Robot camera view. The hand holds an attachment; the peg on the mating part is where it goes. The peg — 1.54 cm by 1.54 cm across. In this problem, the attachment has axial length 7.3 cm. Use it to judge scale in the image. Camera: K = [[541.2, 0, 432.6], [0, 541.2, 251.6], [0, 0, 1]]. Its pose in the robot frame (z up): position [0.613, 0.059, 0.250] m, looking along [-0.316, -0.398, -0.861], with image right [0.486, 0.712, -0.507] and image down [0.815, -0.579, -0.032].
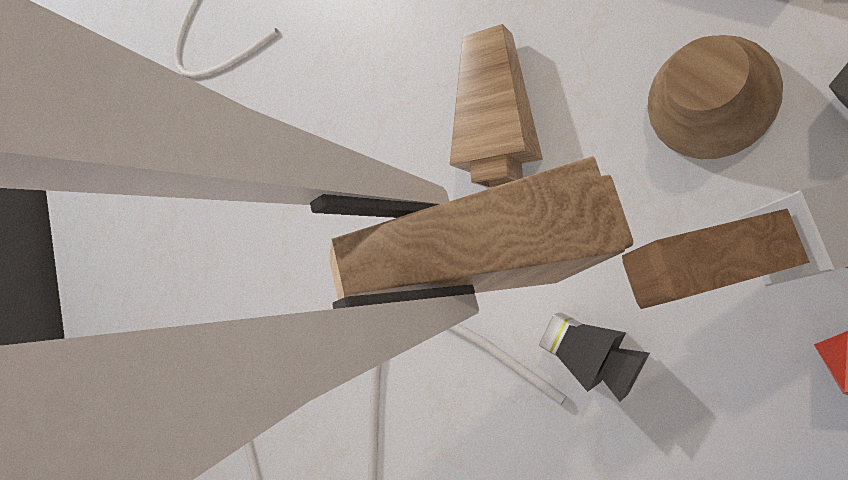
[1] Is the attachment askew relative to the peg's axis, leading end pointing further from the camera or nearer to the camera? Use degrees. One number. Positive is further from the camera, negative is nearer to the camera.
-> -1.0
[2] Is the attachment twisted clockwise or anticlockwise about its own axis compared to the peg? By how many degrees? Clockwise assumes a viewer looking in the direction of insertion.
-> 0.0 deg
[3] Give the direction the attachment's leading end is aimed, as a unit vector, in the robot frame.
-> [0.22, 0.69, -0.69]
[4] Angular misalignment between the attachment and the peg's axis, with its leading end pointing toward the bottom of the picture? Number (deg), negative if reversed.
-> 0.6
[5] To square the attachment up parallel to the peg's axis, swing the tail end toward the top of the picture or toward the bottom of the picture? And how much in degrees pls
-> 0.6 deg down
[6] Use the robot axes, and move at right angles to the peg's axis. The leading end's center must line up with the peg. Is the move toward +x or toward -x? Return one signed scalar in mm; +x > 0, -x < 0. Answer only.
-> 17.9
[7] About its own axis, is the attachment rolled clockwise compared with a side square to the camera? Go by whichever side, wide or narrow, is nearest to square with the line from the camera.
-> No
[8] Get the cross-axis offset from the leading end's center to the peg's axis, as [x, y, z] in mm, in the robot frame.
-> [17.9, -2.2, 3.0]
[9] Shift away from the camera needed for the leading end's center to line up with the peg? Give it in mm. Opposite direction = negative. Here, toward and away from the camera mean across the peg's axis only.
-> -6.3
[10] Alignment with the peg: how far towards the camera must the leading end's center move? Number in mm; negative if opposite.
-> 6.3
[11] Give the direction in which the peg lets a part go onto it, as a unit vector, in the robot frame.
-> [0.20, 0.68, -0.71]
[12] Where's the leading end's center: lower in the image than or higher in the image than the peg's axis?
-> Higher
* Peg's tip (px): (641, 277)
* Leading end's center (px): (603, 219)
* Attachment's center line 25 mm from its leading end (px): (519, 237)
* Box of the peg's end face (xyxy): [622, 251, 663, 302]
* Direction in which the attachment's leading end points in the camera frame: [0.95, -0.20, 0.26]
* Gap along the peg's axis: 2.1 mm
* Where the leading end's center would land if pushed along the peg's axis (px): (610, 218)
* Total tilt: 1.1 deg
